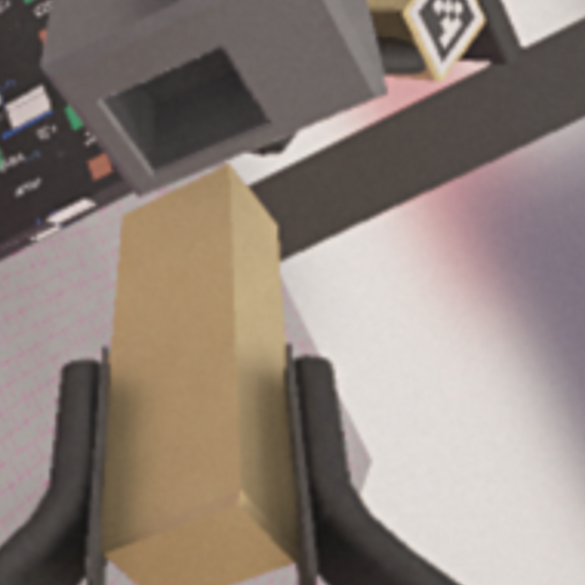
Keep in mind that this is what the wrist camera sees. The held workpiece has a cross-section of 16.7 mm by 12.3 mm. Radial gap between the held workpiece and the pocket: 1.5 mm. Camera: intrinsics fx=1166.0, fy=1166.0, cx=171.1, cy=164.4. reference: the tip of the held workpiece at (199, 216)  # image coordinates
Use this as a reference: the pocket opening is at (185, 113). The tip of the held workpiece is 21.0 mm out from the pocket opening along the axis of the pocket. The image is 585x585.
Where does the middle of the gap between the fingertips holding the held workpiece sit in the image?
(197, 383)
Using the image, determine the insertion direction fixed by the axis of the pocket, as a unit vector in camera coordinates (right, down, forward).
[0.01, -0.63, 0.78]
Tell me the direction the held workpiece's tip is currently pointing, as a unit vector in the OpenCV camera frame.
[0.02, -0.59, 0.80]
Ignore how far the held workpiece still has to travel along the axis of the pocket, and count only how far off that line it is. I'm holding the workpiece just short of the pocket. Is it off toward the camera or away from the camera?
It's off away from the camera.
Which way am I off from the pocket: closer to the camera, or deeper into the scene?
Deeper into the scene.
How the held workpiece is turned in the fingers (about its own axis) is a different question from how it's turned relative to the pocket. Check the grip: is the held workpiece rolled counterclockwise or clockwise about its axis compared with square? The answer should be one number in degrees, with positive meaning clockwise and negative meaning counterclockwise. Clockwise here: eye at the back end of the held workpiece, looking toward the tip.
-30.8
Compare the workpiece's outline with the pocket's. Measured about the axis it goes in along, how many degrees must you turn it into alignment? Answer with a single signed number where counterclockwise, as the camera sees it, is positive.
-3.6 degrees
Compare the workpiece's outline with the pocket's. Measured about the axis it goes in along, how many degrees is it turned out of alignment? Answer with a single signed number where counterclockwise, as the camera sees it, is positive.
+3.6 degrees
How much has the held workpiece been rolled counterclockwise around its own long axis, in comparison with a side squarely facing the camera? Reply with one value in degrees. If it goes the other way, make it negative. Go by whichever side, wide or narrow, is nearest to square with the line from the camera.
+31.5
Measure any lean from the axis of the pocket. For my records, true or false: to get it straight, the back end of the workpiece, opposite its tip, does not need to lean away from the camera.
False
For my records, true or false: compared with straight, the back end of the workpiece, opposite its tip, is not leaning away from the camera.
True
